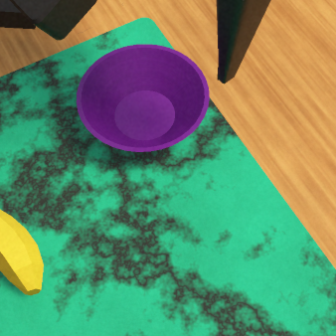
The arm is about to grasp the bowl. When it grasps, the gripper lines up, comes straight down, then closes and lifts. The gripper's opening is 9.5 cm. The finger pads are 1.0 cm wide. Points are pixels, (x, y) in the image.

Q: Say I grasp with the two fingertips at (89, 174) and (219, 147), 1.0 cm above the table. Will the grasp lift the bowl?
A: No
